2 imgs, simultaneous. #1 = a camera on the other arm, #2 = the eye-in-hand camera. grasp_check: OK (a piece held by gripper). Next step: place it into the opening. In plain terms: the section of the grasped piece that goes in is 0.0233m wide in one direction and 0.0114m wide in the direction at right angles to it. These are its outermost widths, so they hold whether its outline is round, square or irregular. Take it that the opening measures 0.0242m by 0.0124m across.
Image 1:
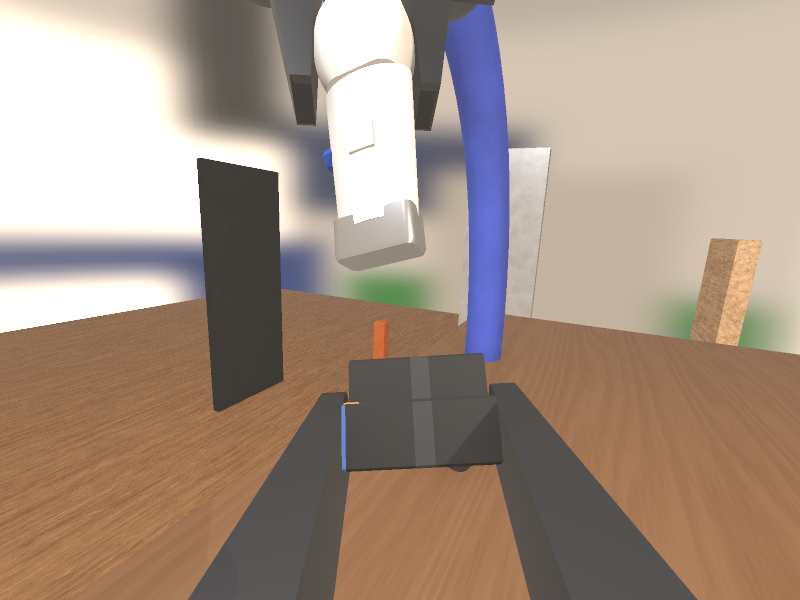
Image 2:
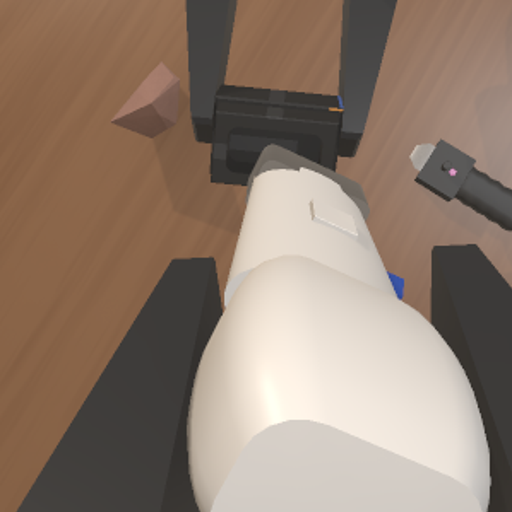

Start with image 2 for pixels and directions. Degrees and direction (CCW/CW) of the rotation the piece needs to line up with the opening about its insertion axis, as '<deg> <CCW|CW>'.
21 CCW

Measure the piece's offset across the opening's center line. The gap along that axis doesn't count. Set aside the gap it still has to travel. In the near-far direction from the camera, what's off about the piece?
It's too near the camera.

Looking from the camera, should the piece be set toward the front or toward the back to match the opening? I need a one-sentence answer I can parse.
It should be set toward the back.

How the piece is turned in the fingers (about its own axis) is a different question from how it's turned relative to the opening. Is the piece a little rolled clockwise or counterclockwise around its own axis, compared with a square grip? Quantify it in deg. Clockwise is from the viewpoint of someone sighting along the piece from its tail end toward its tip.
clockwise, 30°

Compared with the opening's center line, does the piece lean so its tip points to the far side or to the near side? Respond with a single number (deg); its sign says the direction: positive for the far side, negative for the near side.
1

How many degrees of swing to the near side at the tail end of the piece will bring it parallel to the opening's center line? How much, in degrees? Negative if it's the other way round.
-1

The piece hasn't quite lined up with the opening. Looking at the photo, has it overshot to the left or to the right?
It has overshot to the right.

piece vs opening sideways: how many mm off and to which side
7.7 mm, right

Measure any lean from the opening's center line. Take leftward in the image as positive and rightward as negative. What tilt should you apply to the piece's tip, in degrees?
-2°

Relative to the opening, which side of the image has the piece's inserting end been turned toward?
Left

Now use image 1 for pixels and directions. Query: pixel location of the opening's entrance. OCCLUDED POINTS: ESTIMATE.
(416, 361)

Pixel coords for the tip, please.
(381, 258)

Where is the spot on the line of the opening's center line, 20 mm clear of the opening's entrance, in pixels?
(411, 287)

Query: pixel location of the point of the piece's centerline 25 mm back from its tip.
(374, 175)

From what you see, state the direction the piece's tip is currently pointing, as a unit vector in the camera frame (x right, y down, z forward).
[0.09, 0.97, -0.24]

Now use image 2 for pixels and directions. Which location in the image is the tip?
(305, 185)

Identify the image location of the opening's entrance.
(273, 153)

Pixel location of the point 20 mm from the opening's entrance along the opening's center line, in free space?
(270, 182)

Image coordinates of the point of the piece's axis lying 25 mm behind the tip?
(311, 235)

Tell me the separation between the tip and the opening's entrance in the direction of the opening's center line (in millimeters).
27.7 mm

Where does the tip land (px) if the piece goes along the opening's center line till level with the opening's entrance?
(304, 144)

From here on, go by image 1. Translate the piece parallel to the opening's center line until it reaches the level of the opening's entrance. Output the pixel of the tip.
(385, 361)

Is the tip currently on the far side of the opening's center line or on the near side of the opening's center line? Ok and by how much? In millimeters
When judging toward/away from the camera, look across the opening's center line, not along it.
near side, 3.0 mm

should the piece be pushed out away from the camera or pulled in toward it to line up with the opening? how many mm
pushed out away from the camera, 3.0 mm
